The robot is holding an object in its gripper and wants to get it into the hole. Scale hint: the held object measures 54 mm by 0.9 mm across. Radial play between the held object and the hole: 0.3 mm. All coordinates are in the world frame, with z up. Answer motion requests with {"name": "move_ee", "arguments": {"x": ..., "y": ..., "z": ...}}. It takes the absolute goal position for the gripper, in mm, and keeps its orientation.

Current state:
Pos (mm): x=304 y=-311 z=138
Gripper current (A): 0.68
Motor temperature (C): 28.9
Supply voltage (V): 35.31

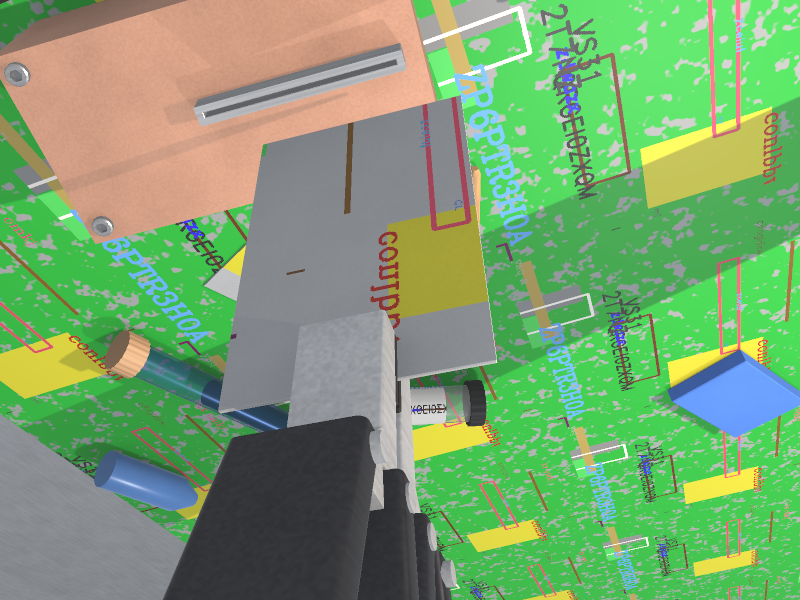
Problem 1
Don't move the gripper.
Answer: {"name": "move_ee", "arguments": {"x": 304, "y": -311, "z": 138}}
